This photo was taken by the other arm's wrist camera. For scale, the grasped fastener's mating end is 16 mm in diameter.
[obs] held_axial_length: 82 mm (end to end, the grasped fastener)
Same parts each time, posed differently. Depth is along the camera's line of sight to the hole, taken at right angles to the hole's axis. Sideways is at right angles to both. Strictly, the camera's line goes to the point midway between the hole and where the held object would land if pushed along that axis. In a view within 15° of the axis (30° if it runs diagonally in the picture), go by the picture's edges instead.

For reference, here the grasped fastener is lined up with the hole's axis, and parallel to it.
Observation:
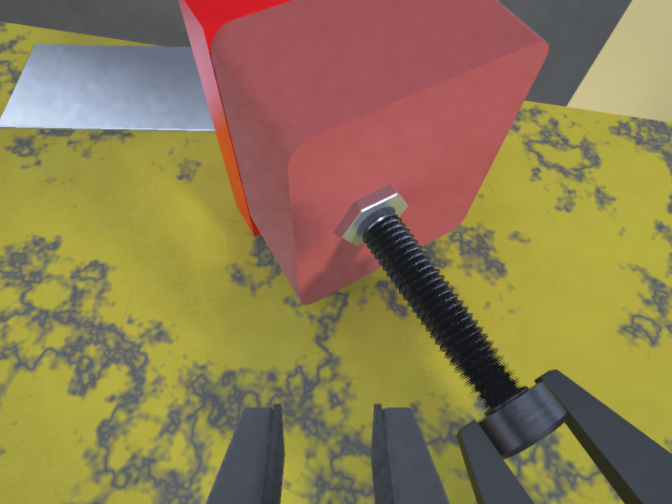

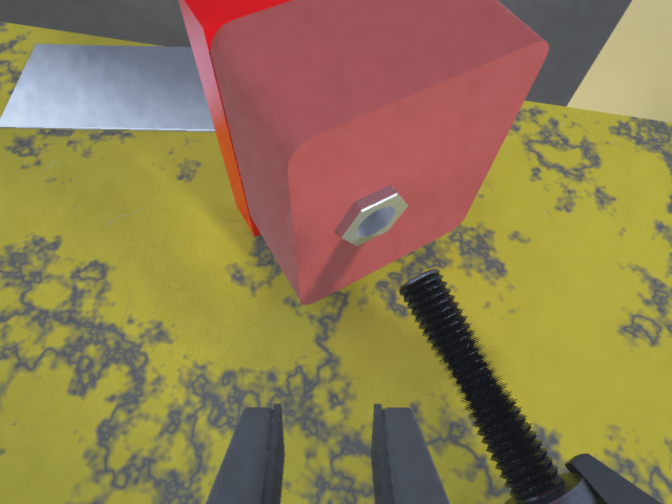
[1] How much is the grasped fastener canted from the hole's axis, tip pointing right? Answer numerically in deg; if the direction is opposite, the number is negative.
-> 6

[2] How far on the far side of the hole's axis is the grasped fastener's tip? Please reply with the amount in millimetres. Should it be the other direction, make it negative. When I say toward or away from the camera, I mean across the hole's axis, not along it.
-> 0.0
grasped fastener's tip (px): [418, 280]

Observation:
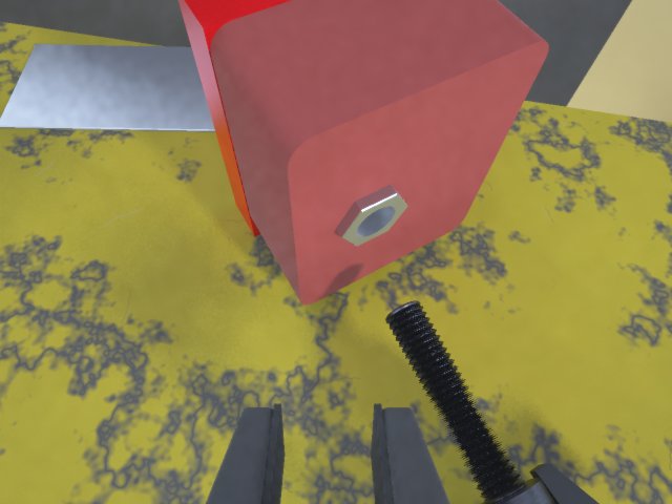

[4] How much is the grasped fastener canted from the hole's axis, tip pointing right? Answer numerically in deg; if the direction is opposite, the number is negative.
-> 5

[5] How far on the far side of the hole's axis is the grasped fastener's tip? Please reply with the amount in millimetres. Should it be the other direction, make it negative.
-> 27.2
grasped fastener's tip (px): [402, 310]

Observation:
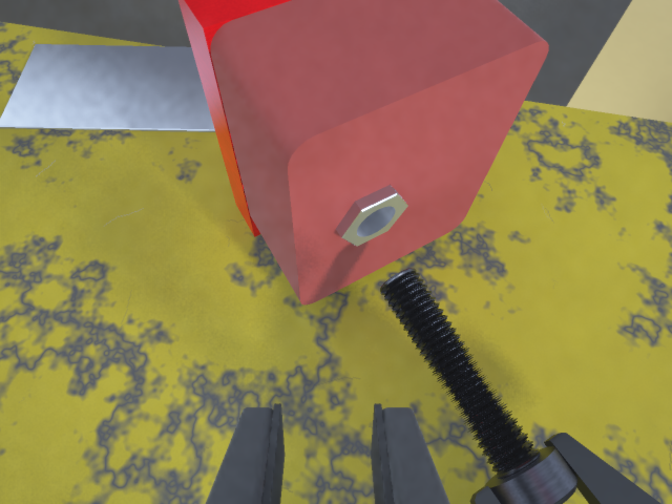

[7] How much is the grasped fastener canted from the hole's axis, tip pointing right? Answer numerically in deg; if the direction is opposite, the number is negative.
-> 2

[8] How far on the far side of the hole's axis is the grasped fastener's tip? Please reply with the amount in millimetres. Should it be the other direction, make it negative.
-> 10.5
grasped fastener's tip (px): [397, 279]

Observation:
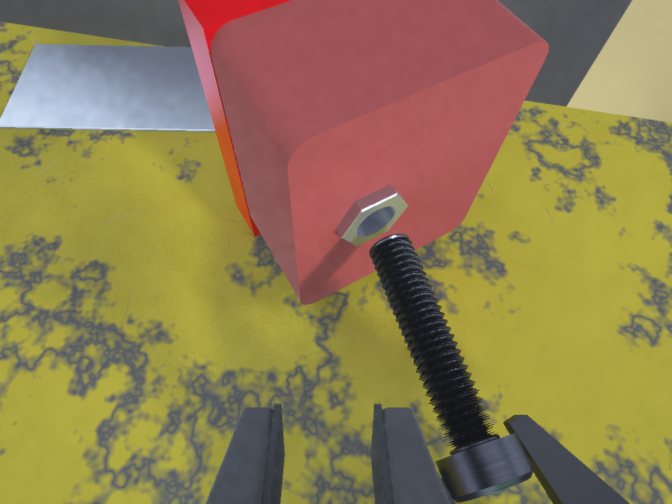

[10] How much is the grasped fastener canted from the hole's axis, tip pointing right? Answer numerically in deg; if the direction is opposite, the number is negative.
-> 11

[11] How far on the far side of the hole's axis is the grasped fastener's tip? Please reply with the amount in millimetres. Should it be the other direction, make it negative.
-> 3.2
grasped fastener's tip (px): [388, 245]

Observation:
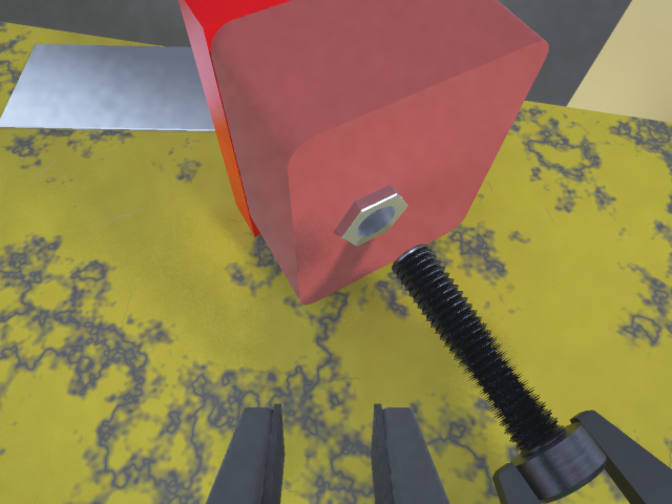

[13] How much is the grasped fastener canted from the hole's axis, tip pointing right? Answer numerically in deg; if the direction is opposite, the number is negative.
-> 1

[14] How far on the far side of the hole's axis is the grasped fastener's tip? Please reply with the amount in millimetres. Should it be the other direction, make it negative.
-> 4.1
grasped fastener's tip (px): [409, 256]

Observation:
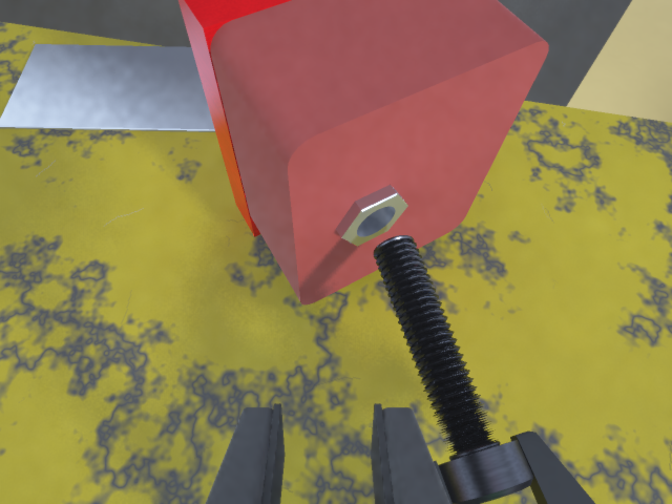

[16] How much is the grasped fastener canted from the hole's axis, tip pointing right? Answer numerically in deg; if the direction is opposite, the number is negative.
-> 13

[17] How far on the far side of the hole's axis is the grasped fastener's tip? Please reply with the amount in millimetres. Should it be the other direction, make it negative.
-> 2.4
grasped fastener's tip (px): [393, 246]

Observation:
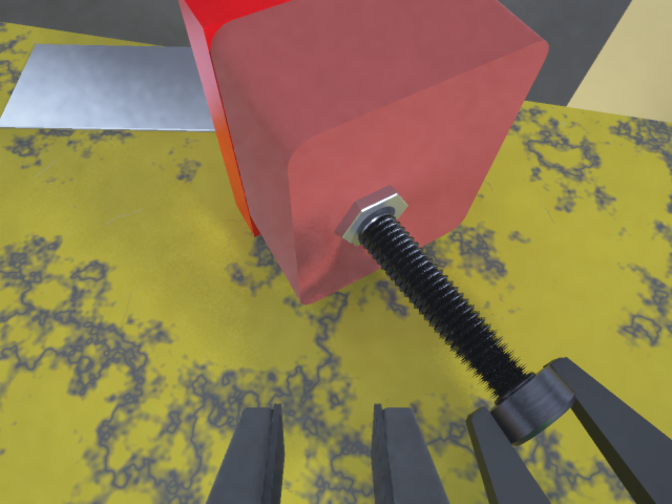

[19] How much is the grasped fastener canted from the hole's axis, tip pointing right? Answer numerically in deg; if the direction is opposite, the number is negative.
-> -5

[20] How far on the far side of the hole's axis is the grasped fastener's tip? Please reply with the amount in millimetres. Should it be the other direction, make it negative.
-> 0.7
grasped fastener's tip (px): [374, 226]
